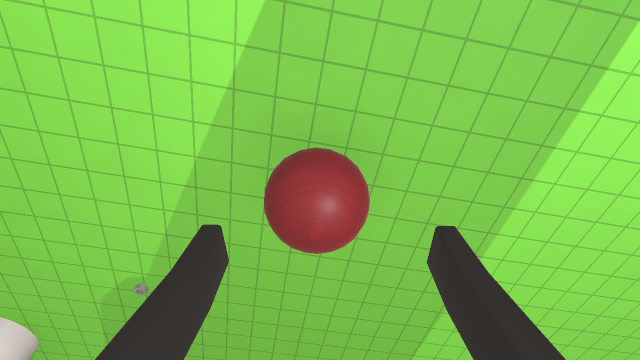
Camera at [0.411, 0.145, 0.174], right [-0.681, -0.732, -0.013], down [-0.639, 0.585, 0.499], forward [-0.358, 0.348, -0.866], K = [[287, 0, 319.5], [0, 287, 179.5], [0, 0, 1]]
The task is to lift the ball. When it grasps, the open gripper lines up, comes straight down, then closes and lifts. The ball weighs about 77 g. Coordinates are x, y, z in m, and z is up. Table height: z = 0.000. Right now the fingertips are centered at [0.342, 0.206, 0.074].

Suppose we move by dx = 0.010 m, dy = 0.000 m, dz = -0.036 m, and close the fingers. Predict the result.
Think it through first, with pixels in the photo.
Open fingertips: [229, 190] and [400, 191]
Their height above the table: 0.039 m
Way in: clear.
The fingers overlap it by 0.024 m from their tips.
Width at the pads: 0.059 m
Once gripped, the pads press on it about 15° from head-on.
Weight: about 77 g
Center of mass: [316, 200], 0.011 m horizontally from the middle of where it's gripped
The pads can hold that.
Answer: It's held firmly, and lifts cleanly.
